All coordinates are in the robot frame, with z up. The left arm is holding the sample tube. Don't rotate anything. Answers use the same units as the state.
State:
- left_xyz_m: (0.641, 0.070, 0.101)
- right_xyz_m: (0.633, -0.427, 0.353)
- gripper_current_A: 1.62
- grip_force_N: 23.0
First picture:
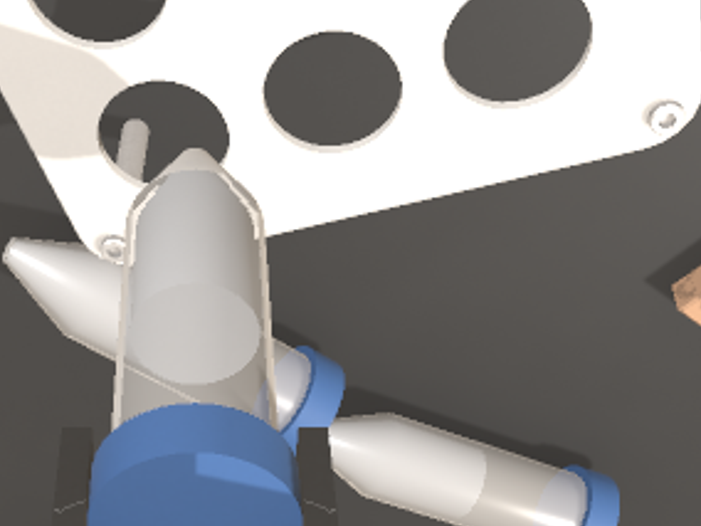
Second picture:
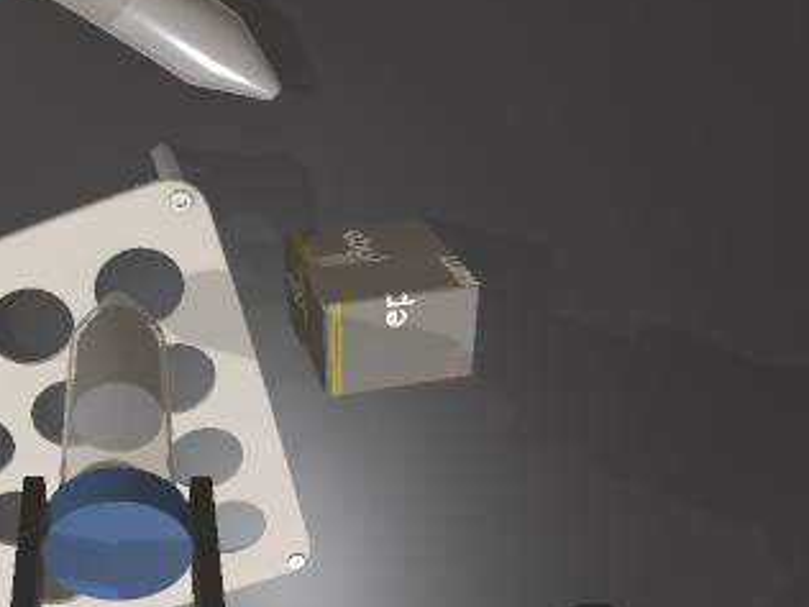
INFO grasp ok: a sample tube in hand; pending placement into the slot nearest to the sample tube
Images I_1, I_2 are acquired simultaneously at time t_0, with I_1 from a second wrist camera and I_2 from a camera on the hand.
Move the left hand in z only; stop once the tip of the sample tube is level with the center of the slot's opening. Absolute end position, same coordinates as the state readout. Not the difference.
(0.641, 0.070, 0.096)

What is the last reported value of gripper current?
1.62 A

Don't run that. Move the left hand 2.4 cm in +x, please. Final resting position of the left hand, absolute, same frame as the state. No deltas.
(0.665, 0.070, 0.101)
